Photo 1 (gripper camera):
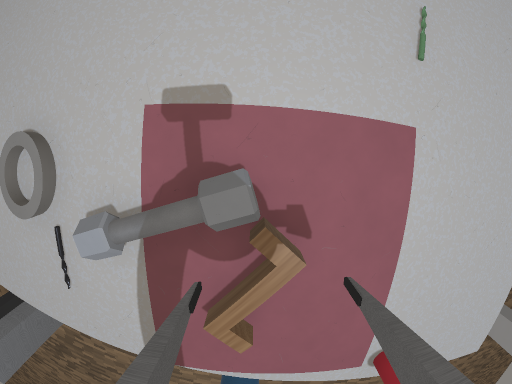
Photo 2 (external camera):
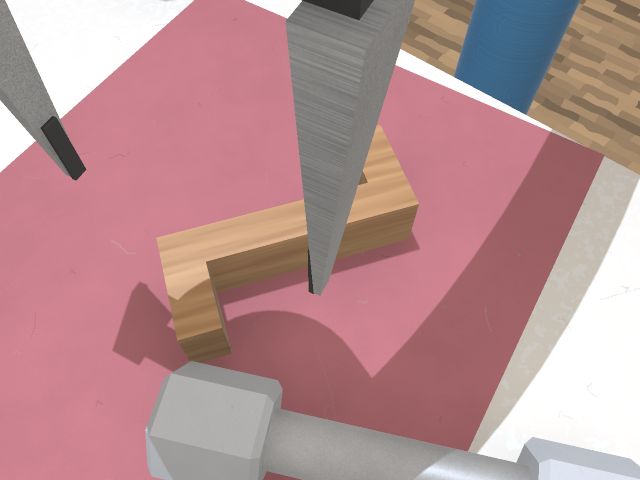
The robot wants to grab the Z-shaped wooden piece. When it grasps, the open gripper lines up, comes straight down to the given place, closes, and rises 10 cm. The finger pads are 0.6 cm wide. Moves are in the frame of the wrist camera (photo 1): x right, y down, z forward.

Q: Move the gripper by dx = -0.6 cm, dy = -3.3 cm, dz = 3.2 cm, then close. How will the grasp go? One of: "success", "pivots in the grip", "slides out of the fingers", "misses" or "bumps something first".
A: misses

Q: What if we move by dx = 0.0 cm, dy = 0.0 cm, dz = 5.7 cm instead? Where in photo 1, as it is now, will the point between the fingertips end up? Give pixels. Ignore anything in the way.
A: (269, 262)

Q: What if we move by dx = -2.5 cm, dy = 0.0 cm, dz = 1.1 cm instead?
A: (239, 280)
